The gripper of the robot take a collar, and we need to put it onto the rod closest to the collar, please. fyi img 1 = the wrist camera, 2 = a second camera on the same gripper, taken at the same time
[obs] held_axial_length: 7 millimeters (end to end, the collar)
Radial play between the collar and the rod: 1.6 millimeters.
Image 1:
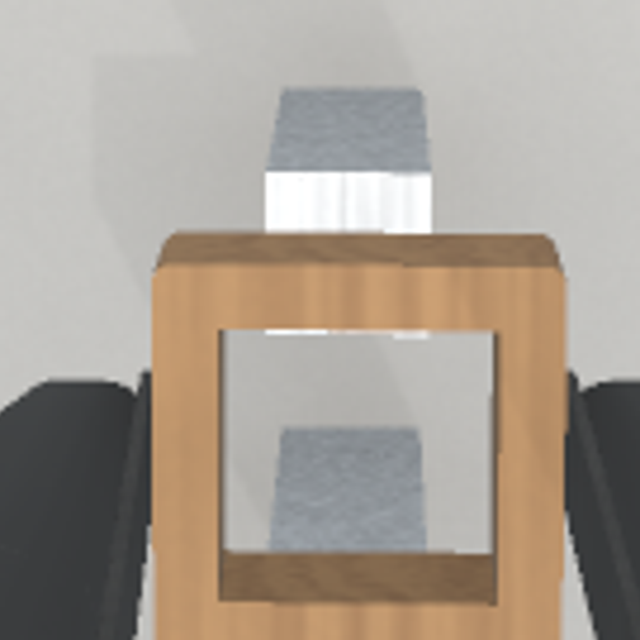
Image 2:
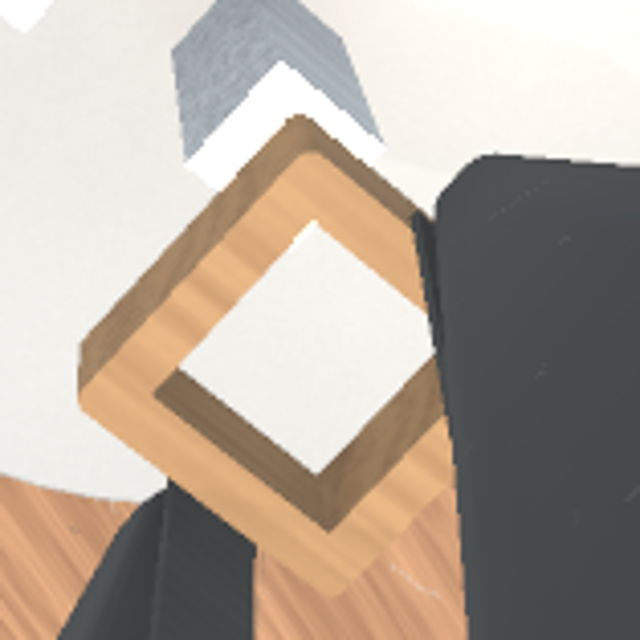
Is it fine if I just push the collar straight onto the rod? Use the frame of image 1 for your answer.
Yes. It's lined up and straight, so slide it straight on.
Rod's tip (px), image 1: (348, 254)
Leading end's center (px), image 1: (358, 423)
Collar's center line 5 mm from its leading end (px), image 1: (358, 455)
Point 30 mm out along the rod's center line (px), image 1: (342, 400)
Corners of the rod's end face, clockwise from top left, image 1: (265, 172), (431, 173), (430, 335), (265, 334)
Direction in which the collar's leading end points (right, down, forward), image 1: [0.03, -0.13, 0.99]
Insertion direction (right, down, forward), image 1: [0.03, -0.13, 0.99]
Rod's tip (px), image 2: (286, 156)
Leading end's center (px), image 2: (309, 329)
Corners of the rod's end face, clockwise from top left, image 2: (280, 60), (386, 148), (291, 250), (185, 164)
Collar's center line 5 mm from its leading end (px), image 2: (317, 366)
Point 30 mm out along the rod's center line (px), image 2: (330, 326)
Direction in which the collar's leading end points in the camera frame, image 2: [-0.08, -0.26, 0.96]
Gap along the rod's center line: 30.5 mm
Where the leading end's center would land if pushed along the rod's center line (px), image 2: (268, 156)
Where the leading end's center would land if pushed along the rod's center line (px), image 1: (361, 270)
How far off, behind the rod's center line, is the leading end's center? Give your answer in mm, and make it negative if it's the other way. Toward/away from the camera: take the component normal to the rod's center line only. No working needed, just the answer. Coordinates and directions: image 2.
-0.4
